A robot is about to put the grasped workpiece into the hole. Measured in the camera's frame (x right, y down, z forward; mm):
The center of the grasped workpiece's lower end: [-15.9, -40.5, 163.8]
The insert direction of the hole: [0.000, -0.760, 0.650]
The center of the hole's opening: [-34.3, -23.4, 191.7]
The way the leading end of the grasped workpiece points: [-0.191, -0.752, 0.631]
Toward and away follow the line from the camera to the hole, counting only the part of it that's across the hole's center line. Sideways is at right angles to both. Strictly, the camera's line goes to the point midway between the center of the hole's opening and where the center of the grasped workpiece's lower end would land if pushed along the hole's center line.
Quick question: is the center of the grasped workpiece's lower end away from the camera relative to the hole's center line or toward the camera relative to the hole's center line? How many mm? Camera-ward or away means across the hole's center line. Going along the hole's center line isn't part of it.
35.5 mm toward
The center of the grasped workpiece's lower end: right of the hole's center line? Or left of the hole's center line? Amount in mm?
11.0 mm right
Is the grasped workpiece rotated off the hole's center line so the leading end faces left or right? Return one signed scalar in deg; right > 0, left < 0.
-11
